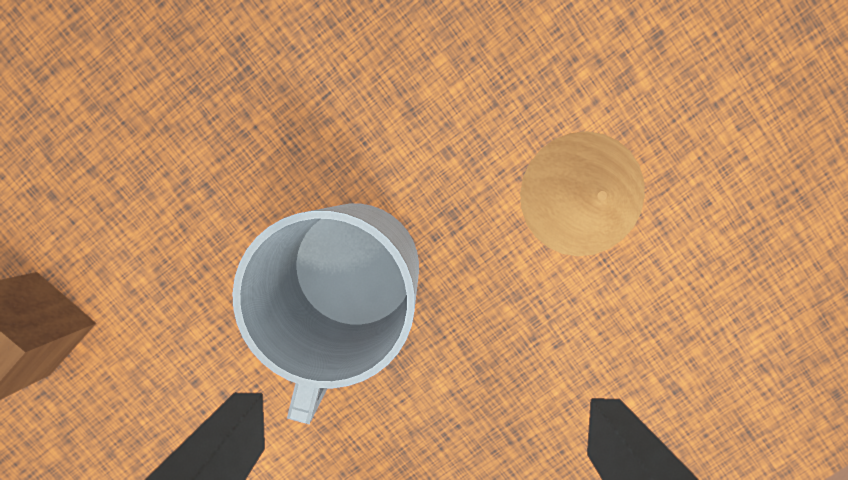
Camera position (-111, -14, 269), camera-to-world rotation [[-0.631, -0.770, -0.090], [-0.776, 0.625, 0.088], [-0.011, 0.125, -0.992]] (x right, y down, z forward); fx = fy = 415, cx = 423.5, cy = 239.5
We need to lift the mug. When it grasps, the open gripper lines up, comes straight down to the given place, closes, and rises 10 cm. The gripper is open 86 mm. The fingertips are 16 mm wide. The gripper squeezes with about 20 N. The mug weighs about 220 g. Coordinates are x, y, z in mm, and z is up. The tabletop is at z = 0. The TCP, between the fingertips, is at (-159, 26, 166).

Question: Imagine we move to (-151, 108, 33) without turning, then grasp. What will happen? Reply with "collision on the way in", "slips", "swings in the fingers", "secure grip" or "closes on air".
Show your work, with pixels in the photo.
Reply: Open fingertips: (240, 368) and (383, 370)
Their height above the table: 33 mm
Way in: clear.
The fingers overlap it by 40 mm from their tips.
Width at the pads: 17 mm
Once gripped, the pads press on it head-on.
Weight: about 220 g
Center of mass: (342, 288), 55 mm horizontally from the middle of where it's gripped
The pads can hold that.
Answer: secure grip

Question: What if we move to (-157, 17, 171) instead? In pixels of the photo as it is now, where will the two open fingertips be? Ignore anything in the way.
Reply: (278, 407) and (620, 413)

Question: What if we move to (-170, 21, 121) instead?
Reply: (341, 369) and (570, 373)

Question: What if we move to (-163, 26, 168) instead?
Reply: (271, 435) and (599, 441)
